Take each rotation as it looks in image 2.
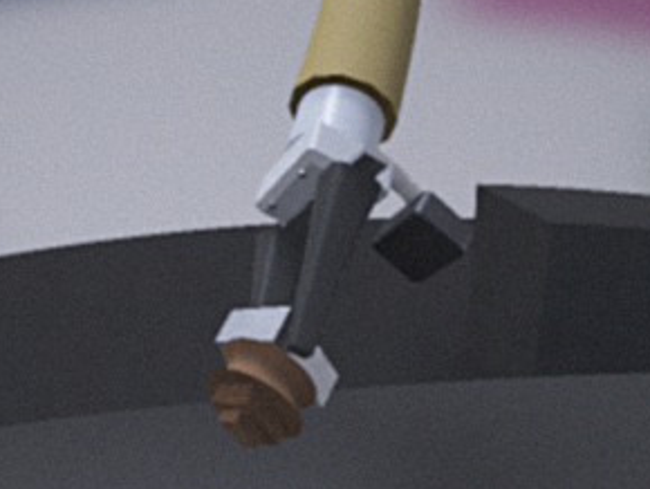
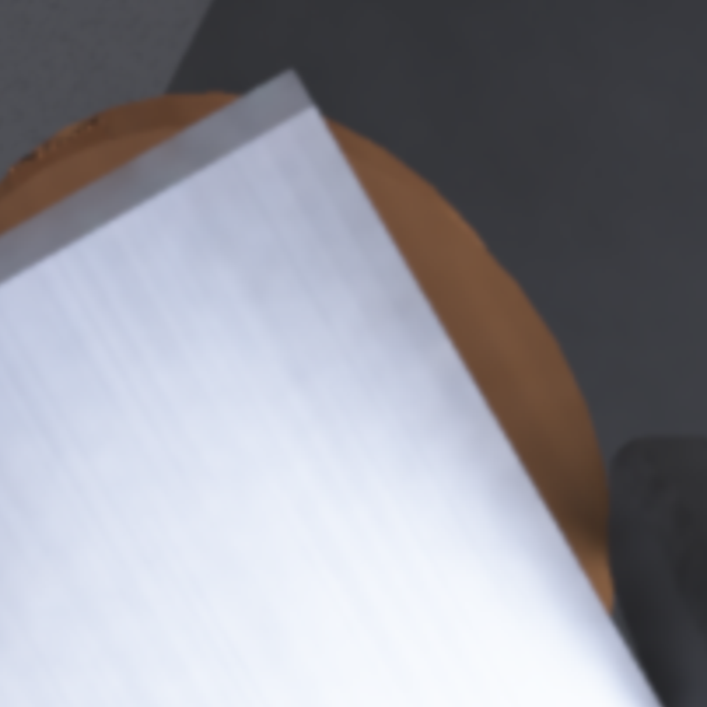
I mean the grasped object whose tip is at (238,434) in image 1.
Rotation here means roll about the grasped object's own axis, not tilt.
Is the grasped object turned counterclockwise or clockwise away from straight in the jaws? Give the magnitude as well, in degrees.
counterclockwise, 28°
